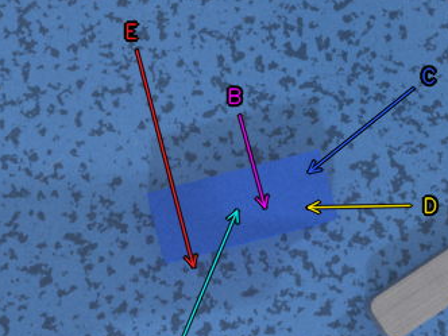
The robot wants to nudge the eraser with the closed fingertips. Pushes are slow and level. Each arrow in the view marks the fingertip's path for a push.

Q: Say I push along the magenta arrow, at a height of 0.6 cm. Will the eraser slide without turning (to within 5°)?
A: No
